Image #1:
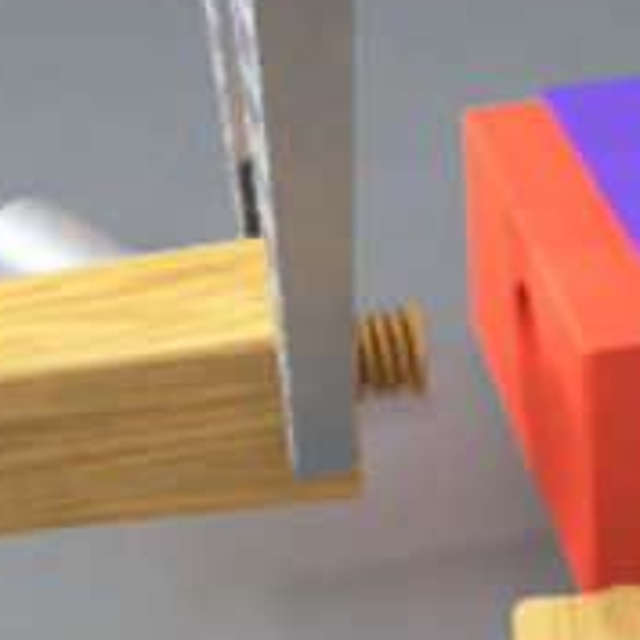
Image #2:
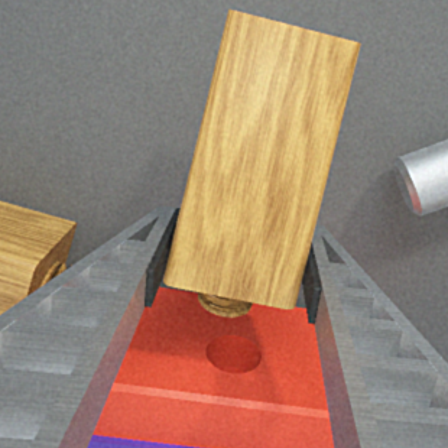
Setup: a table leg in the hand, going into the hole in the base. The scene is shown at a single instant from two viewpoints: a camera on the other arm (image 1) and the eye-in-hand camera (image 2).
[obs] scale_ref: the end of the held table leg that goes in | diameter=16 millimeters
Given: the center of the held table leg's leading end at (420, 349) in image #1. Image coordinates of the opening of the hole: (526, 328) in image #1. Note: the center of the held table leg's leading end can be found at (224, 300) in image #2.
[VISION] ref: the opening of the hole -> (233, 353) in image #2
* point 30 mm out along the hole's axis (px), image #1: (348, 357)
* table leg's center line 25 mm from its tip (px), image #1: (263, 369)
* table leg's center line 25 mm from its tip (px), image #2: (244, 219)
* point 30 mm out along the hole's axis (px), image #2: (251, 263)
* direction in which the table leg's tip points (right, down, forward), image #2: [-0.24, 0.93, 0.26]
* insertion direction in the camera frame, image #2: [-0.19, 0.95, 0.27]
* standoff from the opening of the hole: 18.9 mm
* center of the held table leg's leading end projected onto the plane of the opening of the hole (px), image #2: (214, 357)
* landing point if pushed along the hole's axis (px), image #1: (534, 331)
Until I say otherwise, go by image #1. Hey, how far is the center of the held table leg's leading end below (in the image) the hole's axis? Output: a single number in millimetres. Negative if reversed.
+0.6
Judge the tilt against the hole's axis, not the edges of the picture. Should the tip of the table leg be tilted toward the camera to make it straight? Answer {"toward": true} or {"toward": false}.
{"toward": false}
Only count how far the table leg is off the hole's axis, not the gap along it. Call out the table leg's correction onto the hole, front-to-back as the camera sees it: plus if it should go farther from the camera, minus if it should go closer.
+6.1 mm
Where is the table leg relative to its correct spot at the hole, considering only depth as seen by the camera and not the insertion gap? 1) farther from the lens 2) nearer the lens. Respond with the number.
2
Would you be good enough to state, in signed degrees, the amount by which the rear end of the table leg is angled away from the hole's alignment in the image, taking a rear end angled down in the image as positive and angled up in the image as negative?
-2°
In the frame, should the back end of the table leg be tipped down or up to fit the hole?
down
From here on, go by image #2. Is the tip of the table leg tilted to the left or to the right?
The tip is tilted to the left.
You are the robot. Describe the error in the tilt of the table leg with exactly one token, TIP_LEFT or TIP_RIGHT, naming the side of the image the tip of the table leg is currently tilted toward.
TIP_LEFT
